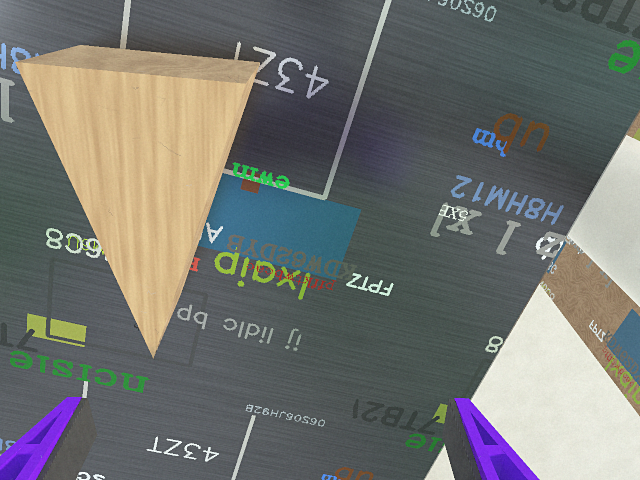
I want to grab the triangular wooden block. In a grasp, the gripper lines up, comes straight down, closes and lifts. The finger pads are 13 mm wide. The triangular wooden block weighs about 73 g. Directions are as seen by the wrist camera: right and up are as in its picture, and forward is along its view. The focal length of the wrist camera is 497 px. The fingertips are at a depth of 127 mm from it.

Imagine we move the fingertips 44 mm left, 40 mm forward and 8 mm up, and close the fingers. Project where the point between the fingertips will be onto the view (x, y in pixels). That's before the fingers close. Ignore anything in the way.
(150, 350)

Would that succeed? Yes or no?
No

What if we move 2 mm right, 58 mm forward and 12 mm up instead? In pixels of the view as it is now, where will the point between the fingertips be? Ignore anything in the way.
(292, 330)

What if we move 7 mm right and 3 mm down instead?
(299, 429)

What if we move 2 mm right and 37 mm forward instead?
(286, 376)

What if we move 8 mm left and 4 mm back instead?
(237, 421)

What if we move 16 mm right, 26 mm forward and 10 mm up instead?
(331, 353)

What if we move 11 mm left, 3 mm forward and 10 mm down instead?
(228, 448)

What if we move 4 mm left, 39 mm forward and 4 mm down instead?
(269, 386)
